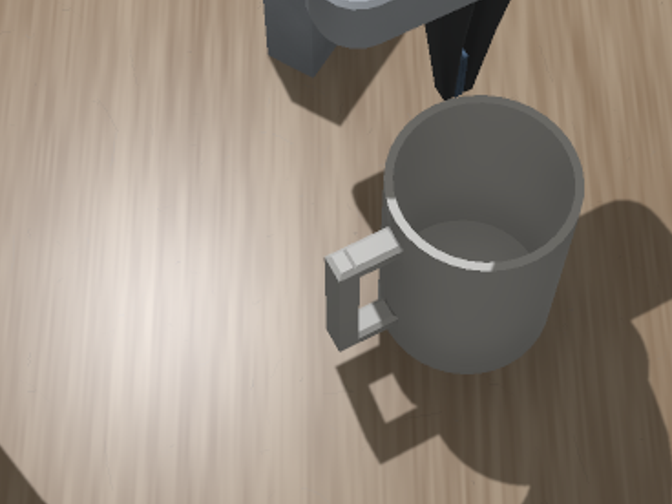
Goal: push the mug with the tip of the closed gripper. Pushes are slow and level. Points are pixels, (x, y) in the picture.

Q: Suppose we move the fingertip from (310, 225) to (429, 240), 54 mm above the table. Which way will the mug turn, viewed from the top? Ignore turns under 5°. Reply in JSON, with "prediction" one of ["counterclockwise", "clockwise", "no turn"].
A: {"prediction": "no turn"}
